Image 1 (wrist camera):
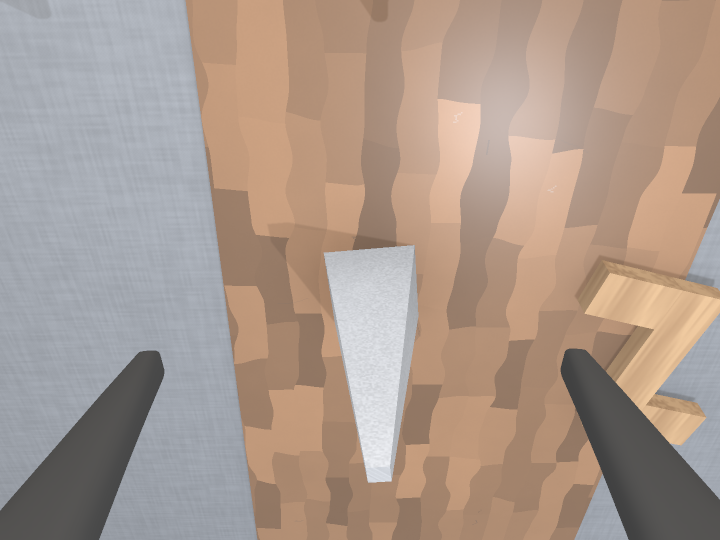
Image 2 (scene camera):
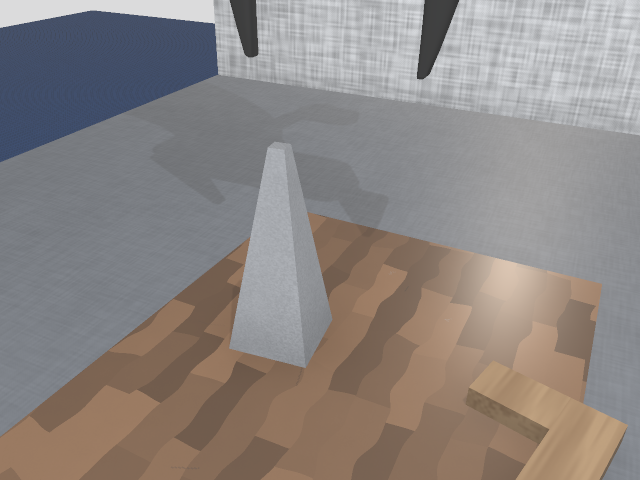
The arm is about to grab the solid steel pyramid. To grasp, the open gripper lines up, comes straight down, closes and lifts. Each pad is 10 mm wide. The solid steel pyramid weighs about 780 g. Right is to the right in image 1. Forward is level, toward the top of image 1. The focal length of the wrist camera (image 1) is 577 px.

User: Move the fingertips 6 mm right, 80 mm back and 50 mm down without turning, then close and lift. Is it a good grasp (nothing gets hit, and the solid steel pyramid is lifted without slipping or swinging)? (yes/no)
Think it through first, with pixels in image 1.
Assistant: Open fingertips: (251, 421) and (503, 420)
Their height above the table: 88 mm
Way in: clear.
The fingers overlap it by 28 mm from their tips.
Width at the pads: 17 mm
Once gripped, the pads press on it about 10° from head-on.
Weight: about 780 g
Center of mass: (374, 329), 4 mm horizontally from the middle of where it's gripped
The pads can hold that.
Answer: yes

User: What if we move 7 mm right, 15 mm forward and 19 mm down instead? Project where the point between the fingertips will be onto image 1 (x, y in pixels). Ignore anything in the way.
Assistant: (388, 269)

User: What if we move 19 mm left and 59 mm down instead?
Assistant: (304, 239)

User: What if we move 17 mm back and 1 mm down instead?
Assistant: (362, 405)
